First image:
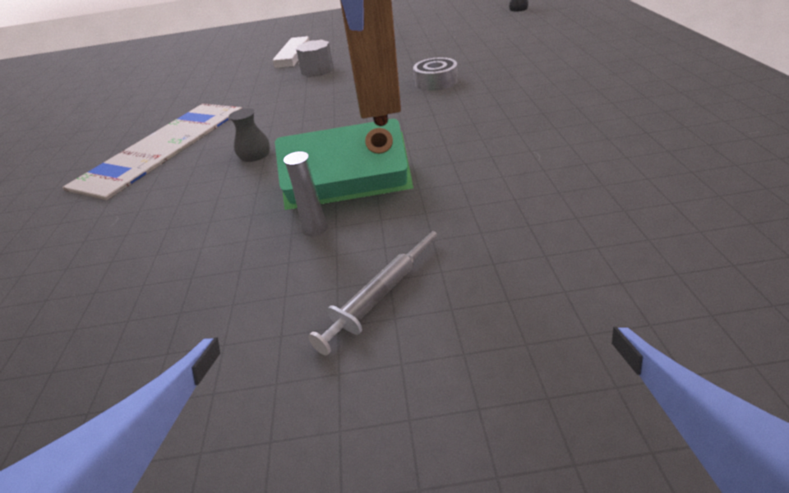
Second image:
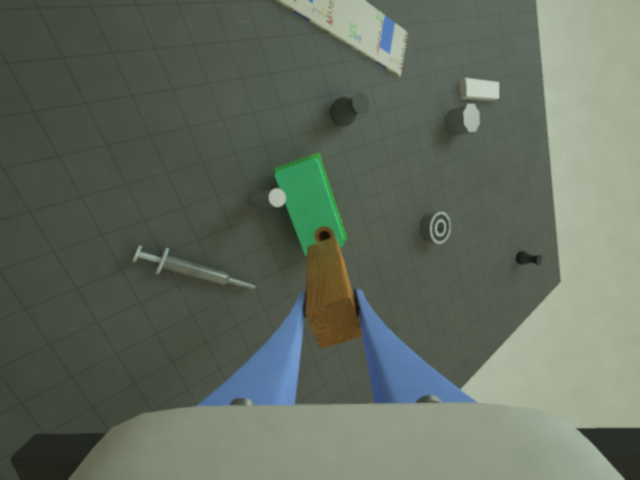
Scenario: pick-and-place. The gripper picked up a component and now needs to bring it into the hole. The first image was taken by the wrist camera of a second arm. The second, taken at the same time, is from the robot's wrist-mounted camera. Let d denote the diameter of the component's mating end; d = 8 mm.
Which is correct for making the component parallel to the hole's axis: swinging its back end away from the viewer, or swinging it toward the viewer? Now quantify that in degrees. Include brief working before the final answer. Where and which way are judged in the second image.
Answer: Tip at (325,247)
50 mm back along its center line: (328,273)
If it were straight, that would be at (324,276)
The difference has a component of 2.9 px toward the viewer
At about 1.65 px/mm, that's 2.9 / 1.65 = 1.8 mm
Its back end leans asin(1.8 / 50) = 2° that way, so its tip points away from the viewer
Answer: Away, 2°
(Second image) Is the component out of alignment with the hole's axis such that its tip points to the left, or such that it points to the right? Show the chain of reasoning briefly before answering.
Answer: Tip at (325,247)
50 mm back along its center line: (328,273)
If it were straight, that would be at (324,276)
The difference has a component of 3.6 px to the right
At about 1.8 px/mm, that's 3.6 / 1.8 = 2.0 mm
Its back end leans asin(2.0 / 50) = 2° that way, so its tip points to the left
Answer: Left
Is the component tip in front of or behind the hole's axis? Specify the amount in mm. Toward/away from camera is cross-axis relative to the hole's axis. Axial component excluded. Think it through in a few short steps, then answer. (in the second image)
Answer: The second image: tip at (325,247), hole at (324,236)
The first image: tip at (380,120), hole at (378,140)
Let g be the gap along the axis, d the offset away from the second image's camera, and s the offset to the right in the second image
s ≈ 0.5 mm
In the second image it looks 7.7 mm out along the axis: 0.29 g + 0.96 d = 7.7
In the first image it looks 9.8 mm out along the axis: 0.5 g - 0.23 d + 0.84 s = 9.8
Solving: g = 19.7 mm, d = 2.1 mm
Answer: Behind, 2.1 mm
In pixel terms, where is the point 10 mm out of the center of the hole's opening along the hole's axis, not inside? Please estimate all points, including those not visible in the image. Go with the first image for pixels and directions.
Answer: (377,130)
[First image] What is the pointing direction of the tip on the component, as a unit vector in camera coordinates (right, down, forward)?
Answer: [0.05, 0.34, 0.94]
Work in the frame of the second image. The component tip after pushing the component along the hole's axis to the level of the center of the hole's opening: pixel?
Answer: (325,238)
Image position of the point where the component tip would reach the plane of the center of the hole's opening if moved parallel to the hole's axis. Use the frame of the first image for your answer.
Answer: (382,139)
